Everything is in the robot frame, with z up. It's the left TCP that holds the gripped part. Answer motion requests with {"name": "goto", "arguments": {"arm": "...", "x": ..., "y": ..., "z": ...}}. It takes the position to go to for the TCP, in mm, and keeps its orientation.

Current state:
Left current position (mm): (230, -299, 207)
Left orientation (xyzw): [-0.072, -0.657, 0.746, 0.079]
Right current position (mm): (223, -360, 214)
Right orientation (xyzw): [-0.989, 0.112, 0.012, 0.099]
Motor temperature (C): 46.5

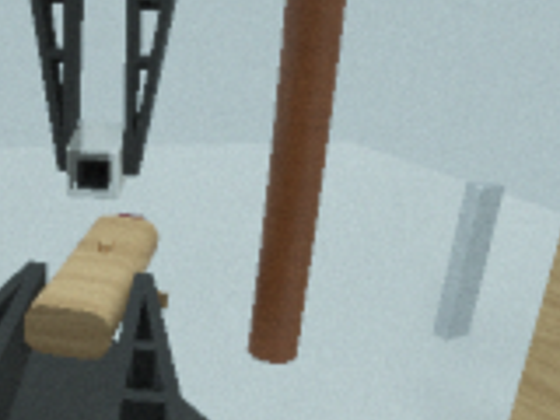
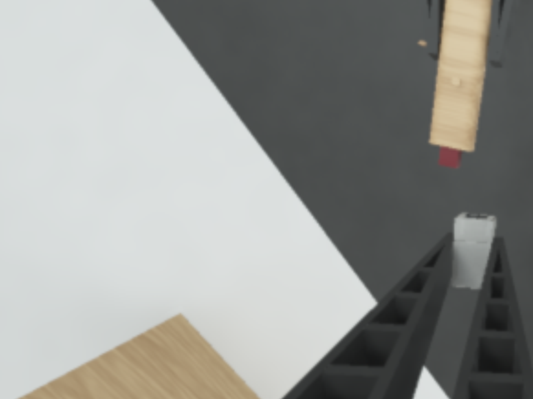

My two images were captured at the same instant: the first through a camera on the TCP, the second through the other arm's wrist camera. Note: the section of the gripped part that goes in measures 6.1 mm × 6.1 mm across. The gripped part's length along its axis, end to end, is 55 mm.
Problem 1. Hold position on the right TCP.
{"name": "goto", "arguments": {"arm": "right", "x": 223, "y": -360, "z": 214}}

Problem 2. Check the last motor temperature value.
46.5 C
